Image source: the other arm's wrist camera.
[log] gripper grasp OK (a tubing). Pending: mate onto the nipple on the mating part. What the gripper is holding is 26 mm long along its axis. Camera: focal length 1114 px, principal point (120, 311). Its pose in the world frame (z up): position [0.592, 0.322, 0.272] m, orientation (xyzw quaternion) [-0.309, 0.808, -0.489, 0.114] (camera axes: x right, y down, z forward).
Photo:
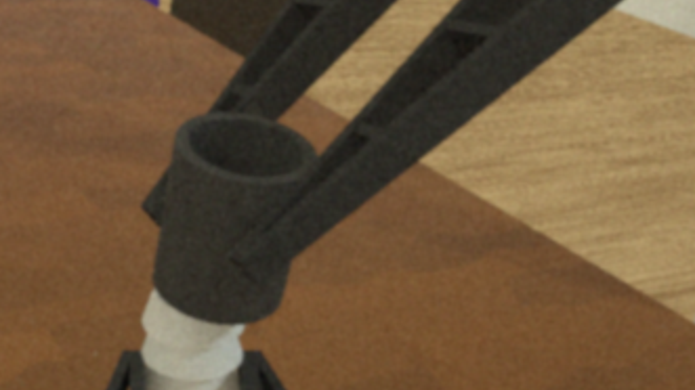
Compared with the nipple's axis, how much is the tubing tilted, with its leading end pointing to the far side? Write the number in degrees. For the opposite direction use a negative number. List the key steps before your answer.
If it were straight, the tubing would be seen about 61° from end-on
It's seen about 55° from end-on
Its back end leans 61 - 55 = 6° to the near side, so its leading end points to the far side
Answer: 6
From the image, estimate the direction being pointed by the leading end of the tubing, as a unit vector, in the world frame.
[0.08, -0.10, -0.99]
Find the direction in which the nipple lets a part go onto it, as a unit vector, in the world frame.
[-0.09, -0.07, -0.99]
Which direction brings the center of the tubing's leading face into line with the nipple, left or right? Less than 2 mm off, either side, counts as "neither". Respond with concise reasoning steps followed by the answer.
Leading end at (217, 285), nipple at (194, 290)
Gap along the axis ≈ 2.4 mm
Pushed straight on, it lands at (216, 298)
Its miss has a component of 22.7 px right
Scale that way ≈ 5.99 px/mm
Offset = 22.7 / 5.99 = 3.8 mm
Answer: left
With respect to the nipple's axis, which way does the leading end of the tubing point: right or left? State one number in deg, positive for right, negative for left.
-7
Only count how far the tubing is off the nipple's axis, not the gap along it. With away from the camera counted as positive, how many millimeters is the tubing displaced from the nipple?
-2.4 mm
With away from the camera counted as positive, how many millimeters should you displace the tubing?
2.4 mm
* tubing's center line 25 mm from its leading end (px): (244, 153)
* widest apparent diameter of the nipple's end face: 81 px
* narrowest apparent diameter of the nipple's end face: 39 px
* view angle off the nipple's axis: 61 degrees
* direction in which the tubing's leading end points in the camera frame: [-0.12, 0.79, 0.60]
